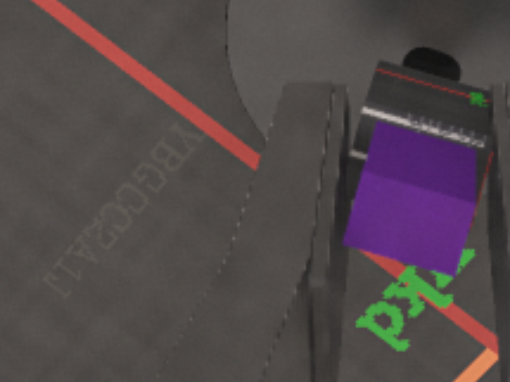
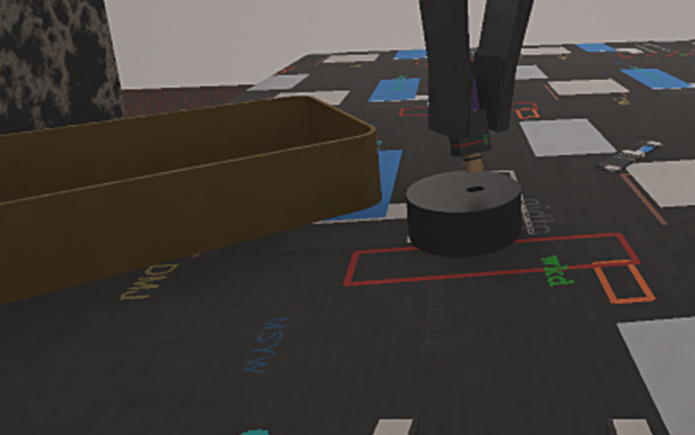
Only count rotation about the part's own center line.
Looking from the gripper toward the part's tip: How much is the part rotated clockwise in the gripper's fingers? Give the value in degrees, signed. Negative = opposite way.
15
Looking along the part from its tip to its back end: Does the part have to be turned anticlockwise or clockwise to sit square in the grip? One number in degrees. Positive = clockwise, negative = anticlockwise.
15
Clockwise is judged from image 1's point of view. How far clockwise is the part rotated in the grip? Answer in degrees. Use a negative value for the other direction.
15
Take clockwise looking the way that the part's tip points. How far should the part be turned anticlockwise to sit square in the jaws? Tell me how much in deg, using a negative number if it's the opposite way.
15
